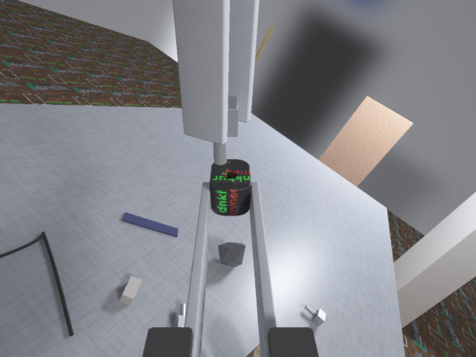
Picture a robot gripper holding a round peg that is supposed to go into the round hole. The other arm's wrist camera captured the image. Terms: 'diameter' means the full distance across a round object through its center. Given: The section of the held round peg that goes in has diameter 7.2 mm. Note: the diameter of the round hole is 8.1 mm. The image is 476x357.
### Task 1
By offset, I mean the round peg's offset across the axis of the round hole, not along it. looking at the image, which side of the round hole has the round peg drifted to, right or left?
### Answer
left
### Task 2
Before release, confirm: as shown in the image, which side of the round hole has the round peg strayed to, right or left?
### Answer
Left
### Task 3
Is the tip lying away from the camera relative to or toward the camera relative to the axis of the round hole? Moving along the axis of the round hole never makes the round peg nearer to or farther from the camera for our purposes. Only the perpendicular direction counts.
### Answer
toward
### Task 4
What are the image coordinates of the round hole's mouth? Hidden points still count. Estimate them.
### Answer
(229, 174)
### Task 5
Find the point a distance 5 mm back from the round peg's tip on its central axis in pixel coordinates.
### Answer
(220, 153)
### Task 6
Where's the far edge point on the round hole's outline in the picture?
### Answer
(229, 170)
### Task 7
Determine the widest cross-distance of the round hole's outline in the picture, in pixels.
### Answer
13 px
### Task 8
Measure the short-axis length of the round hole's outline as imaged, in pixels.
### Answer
8 px
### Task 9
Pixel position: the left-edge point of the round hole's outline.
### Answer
(222, 174)
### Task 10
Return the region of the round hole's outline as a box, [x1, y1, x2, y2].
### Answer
[222, 170, 236, 178]
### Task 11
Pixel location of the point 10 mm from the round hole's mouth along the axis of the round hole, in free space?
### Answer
(229, 160)
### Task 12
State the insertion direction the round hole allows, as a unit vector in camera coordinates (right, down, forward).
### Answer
[0.00, 0.82, 0.57]
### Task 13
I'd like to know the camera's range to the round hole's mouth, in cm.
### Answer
15.9 cm
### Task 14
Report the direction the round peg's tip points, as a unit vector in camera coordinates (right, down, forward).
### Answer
[0.00, 0.82, 0.57]
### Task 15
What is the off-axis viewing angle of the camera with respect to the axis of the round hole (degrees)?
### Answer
55°
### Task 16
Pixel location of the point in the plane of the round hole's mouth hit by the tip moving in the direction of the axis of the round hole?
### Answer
(220, 178)
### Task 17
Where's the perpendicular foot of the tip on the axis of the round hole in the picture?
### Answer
(229, 157)
